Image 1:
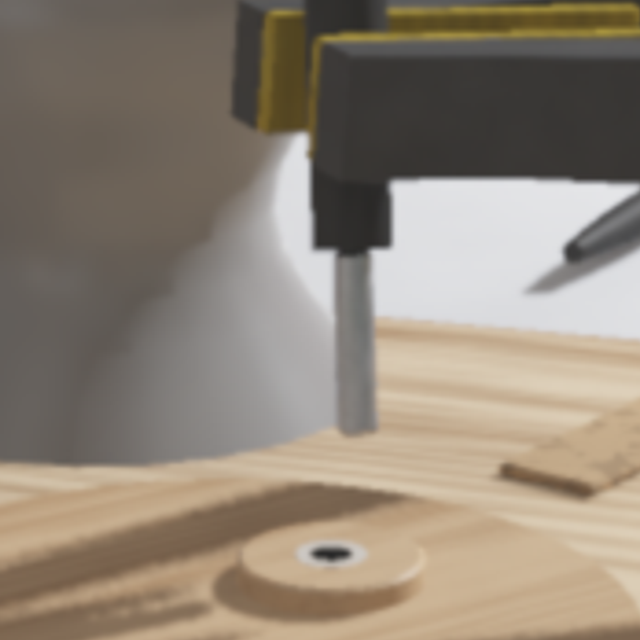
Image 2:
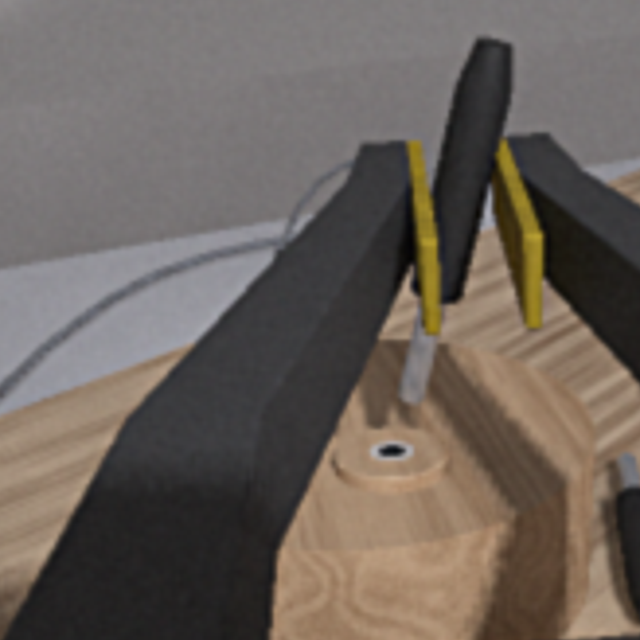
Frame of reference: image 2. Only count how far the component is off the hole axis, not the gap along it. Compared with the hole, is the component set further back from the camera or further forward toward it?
Further forward

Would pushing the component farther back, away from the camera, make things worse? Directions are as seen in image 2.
No

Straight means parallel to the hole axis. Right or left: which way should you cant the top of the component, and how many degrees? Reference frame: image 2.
Left, 13 degrees

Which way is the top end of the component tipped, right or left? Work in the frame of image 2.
It's tipped right.

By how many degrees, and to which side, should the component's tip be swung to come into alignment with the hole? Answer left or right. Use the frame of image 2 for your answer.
13 degrees, right

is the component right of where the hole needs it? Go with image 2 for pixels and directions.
yes

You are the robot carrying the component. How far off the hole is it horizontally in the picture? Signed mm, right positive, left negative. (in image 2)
+3.0 mm

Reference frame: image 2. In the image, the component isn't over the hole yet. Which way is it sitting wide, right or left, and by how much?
Right, 3.0 mm

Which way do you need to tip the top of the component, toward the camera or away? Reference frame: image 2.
away

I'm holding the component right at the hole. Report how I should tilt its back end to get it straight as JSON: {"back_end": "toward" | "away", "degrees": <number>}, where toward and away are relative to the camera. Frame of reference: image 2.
{"back_end": "away", "degrees": 4}

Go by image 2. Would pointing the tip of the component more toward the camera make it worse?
No
